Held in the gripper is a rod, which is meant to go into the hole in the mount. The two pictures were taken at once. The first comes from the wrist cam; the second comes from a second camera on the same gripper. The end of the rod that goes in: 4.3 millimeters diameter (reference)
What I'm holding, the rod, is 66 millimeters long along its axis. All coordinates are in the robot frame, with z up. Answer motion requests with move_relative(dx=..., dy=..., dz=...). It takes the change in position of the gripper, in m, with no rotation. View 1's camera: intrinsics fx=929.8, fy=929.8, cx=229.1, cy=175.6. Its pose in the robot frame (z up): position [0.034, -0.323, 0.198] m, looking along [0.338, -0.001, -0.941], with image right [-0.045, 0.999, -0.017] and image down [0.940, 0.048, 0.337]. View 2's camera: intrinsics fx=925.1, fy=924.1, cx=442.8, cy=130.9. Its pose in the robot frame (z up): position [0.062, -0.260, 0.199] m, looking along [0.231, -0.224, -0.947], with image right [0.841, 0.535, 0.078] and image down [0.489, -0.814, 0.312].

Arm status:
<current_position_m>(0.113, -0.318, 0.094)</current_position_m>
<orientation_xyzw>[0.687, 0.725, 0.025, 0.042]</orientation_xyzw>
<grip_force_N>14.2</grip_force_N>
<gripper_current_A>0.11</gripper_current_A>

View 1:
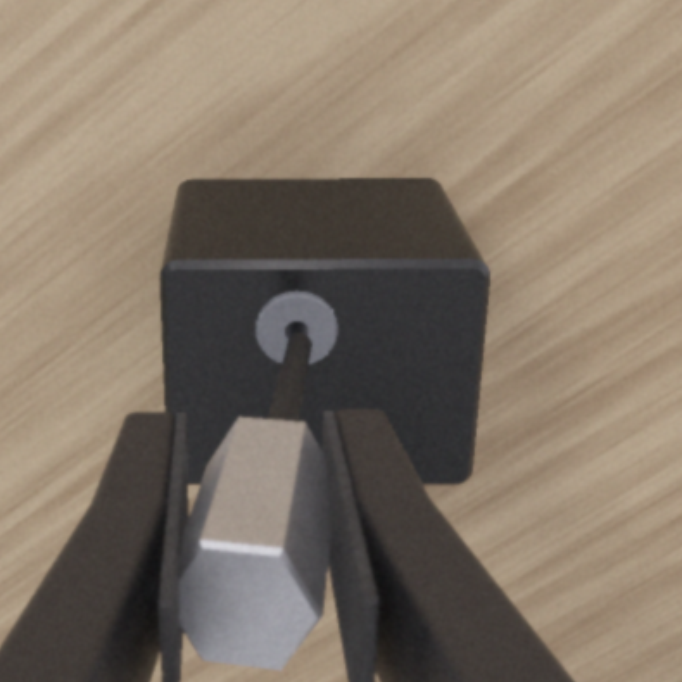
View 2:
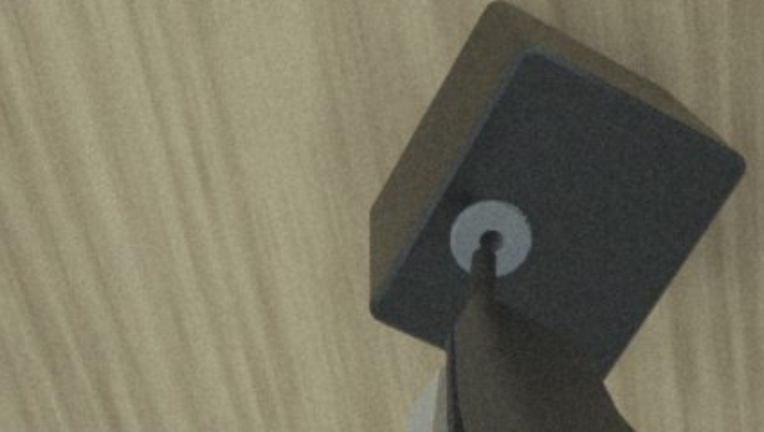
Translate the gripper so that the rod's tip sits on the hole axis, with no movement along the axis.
move_relative(dx=0.003, dy=0.000, dz=0.000)

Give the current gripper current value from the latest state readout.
0.11 A
